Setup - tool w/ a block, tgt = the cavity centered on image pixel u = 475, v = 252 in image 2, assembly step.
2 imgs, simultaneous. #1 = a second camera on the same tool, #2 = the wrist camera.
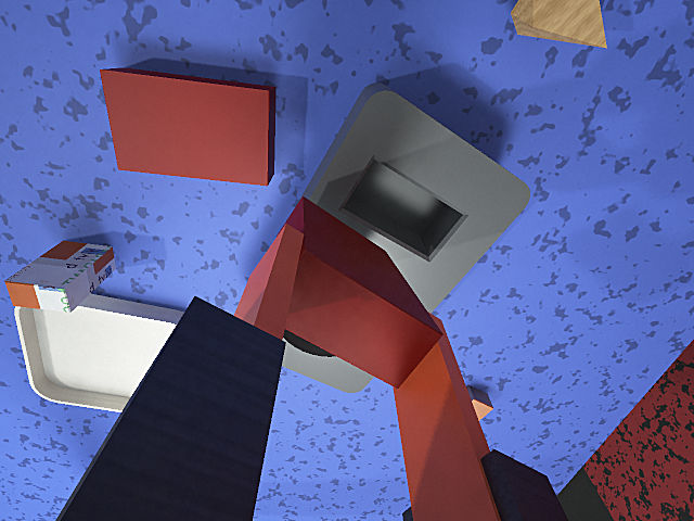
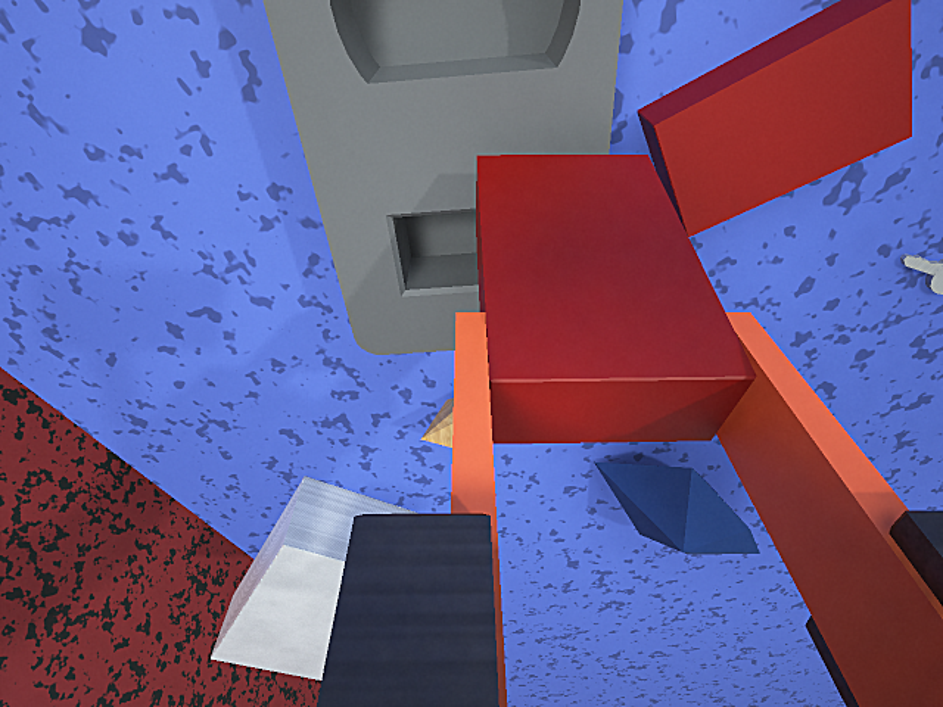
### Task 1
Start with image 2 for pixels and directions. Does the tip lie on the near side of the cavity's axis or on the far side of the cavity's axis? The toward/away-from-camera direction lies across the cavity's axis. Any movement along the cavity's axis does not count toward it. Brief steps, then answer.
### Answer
Image 2: tip at (556, 189), cavity at (475, 252)
Image 1: tip at (332, 243), cavity at (403, 212)
Let g be the gap along the axis, d the offset away from image 2's camera, and s the offset to the right in image 2
s ≈ 28.5 mm
In image 2 it looks -16.9 mm out along the axis: 0.45 g + 0.88 d - 0.16 s = -16.9
In image 1 it looks 0.7 mm out along the axis: 0.41 g - 0.62 d - 0.67 s = 0.7
Solving: g = 15.3 mm, d = -21.8 mm
=> Near side
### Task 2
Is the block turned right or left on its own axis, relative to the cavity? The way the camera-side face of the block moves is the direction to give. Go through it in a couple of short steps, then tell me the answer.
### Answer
Across its tip, its midline runs from (476, 190) to (637, 189)
Matched to the cavity, that would run from (476, 195) to (638, 183)
So it's rolled about 4° right
=> Right
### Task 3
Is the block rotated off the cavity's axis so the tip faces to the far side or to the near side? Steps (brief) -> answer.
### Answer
Tip at (556, 189)
50 mm back along its center line: (586, 312)
If it were straight, that would be at (591, 275)
The difference has a component of 37.9 px to the far side
At about 3.87 px/mm, that's 37.9 / 3.87 = 9.8 mm
Its tail end leans asin(9.8 / 50) = 11° that way, so its tip points to the near side
=> Near side
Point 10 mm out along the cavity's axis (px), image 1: (407, 220)
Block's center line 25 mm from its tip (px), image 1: (337, 261)
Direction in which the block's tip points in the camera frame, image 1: [-0.12, -0.34, 0.93]
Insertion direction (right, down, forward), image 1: [-0.01, -0.49, 0.87]
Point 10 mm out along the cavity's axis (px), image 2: (475, 266)
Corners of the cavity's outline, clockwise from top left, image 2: (391, 219), (553, 207), (551, 282), (404, 292)
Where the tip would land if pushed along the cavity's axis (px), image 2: (550, 172)
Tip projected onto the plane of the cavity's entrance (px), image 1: (333, 229)
